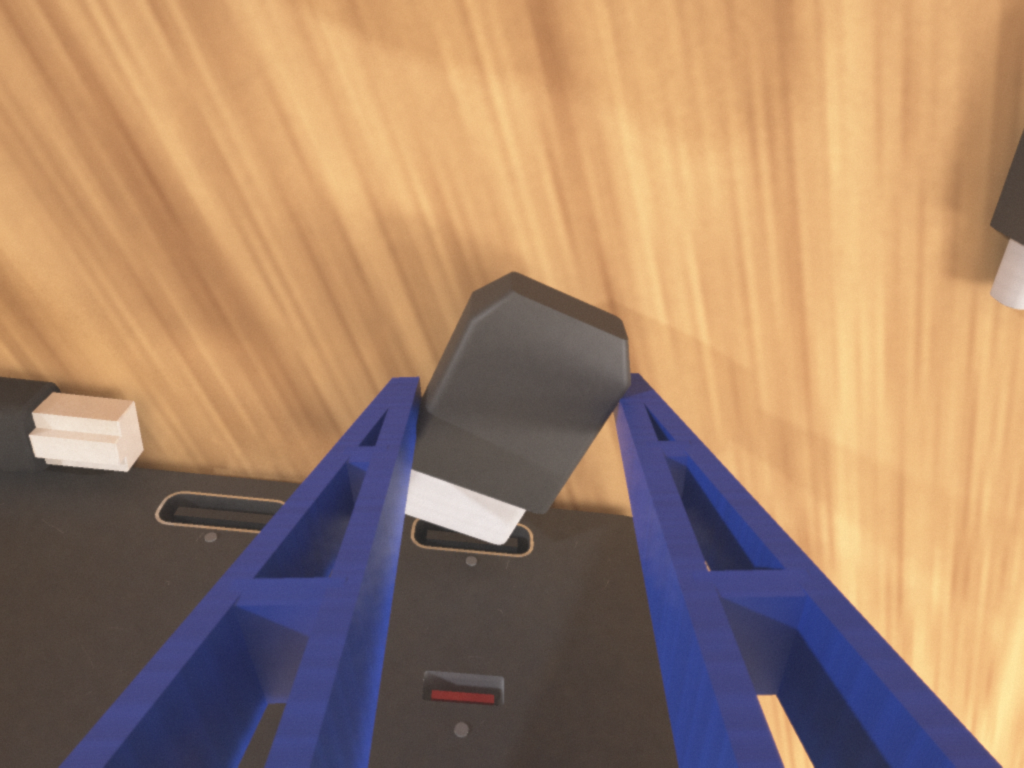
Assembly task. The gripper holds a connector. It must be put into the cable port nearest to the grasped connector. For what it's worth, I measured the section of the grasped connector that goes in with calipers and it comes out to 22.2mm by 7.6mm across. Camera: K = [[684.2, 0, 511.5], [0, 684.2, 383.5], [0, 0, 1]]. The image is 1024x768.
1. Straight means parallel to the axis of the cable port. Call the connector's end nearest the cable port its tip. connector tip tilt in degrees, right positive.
-18

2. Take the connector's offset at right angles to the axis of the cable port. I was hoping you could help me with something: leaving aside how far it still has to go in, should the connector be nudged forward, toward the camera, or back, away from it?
back

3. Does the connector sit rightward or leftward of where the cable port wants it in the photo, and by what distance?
Leftward, 4.6 mm

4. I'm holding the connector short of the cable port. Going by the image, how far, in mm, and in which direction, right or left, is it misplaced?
4.6 mm, left
